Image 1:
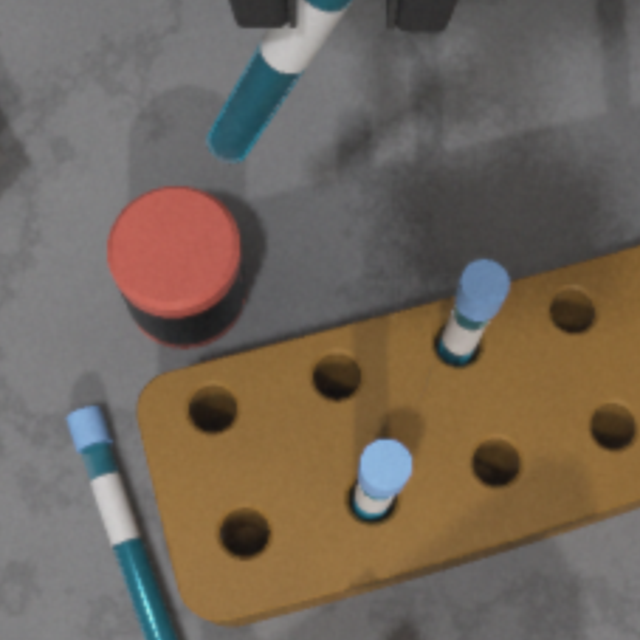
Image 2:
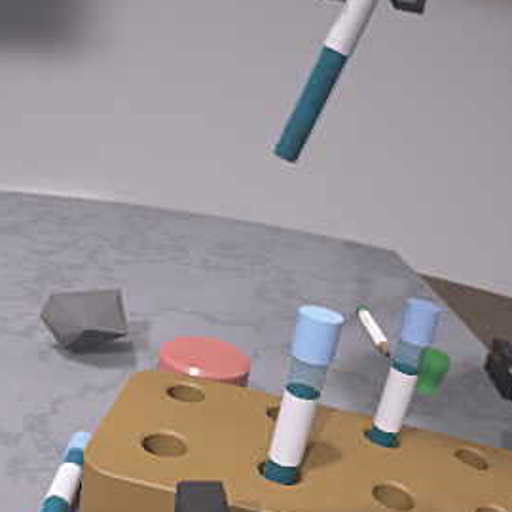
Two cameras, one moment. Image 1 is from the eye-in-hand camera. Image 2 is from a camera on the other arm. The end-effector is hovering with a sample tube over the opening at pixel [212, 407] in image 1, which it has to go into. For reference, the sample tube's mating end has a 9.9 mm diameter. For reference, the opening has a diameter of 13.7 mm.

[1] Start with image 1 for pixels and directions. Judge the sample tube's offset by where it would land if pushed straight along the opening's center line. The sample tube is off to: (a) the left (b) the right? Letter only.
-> b
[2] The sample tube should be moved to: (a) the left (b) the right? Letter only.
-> a
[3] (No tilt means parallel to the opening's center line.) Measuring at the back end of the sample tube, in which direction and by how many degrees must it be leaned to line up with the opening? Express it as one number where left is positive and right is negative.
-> +17°
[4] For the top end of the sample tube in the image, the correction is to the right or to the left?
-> left
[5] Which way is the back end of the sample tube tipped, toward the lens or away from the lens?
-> Toward the lens
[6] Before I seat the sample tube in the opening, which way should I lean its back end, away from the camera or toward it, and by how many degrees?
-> Away from the camera, by 7 degrees.
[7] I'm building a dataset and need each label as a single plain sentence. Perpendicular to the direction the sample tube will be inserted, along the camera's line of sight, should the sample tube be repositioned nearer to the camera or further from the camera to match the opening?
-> It should be repositioned nearer to the camera.
